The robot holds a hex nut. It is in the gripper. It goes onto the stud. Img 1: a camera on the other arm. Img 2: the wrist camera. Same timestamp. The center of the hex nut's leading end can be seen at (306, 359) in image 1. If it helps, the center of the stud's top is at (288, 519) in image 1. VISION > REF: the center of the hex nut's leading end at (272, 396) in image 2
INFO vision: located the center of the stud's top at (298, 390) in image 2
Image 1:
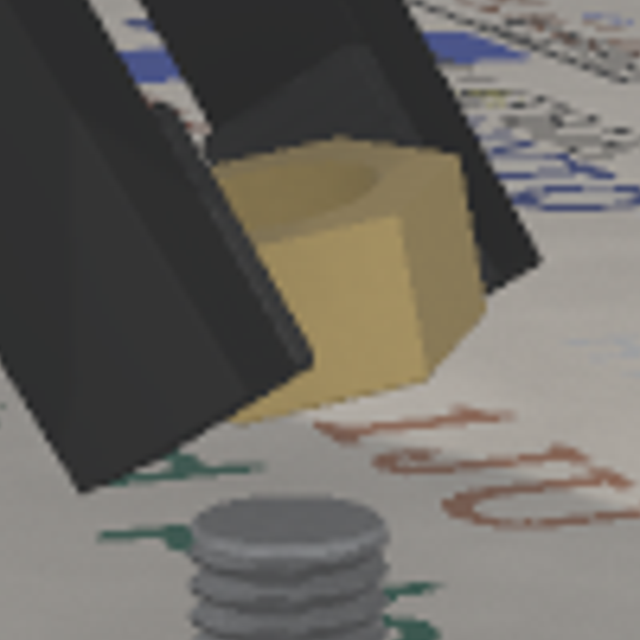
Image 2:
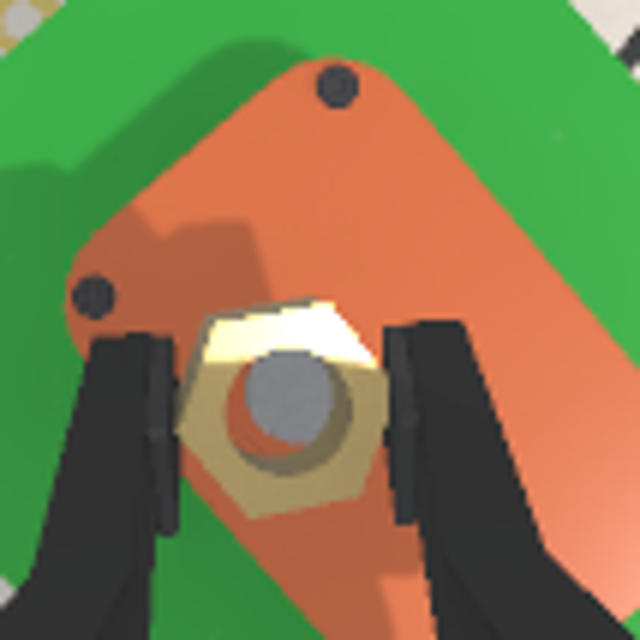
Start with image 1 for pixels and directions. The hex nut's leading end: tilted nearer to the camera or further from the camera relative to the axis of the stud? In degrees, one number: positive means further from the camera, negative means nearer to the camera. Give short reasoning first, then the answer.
If it were straight, the hex nut would be seen about 76° from end-on
It's seen about 72° from end-on
Its rear end leans 76 - 72 = 4° nearer to the camera, so its leading end points further from the camera
Answer: 4
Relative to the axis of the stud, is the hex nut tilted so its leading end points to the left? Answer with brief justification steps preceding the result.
Leading end at (306, 359)
10 mm back along its center line: (268, 166)
If it were straight, that would be at (306, 159)
The difference has a component of 37.5 px to the left
At about 20.69 px/mm, that's 37.5 / 20.69 = 1.8 mm
Its rear end leans asin(1.8 / 10) = 10° that way, so its leading end points to the right
Answer: No
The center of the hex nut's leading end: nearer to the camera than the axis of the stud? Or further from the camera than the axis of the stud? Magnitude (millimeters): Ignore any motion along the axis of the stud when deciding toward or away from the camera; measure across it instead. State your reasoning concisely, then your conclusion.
Leading end at (306, 359), stud at (288, 519)
Gap along the axis ≈ 7.5 mm
Pushed straight on, it lands at (306, 507)
Its miss has a component of 12.1 px further from the camera
Scale that way ≈ 5.52 px/mm
Offset = 12.1 / 5.52 = 2.2 mm
Answer: 2.2 mm further
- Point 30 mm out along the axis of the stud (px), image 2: (303, 400)
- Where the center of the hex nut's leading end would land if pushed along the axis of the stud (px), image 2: (273, 394)
